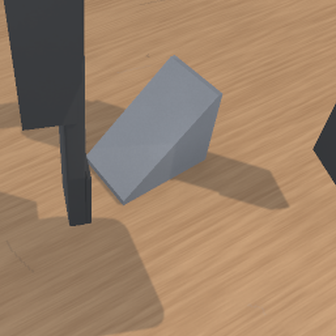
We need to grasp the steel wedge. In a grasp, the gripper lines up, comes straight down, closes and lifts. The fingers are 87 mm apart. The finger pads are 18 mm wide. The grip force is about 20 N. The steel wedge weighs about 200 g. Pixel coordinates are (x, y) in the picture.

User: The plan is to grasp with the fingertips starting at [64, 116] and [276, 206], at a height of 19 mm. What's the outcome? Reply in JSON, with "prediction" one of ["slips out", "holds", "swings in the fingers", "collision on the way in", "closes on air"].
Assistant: {"prediction": "slips out"}
